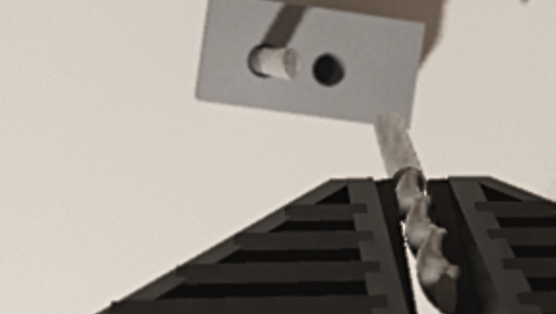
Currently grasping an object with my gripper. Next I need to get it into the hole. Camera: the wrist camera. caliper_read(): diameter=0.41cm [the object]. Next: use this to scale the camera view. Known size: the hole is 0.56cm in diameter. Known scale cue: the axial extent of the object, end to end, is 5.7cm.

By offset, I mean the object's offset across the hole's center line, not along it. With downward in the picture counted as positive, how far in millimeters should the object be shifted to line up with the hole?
-6.5 mm
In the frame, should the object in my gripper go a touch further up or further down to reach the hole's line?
up
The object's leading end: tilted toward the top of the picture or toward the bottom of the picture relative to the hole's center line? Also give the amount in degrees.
11° up
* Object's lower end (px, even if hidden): [389, 126]
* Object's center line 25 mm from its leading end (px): [408, 184]
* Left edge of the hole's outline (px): [311, 69]
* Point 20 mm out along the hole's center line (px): [346, 72]
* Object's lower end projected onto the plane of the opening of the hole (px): [341, 109]
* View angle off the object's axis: 16°
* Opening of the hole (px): [328, 69]
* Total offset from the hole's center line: 6.9 mm
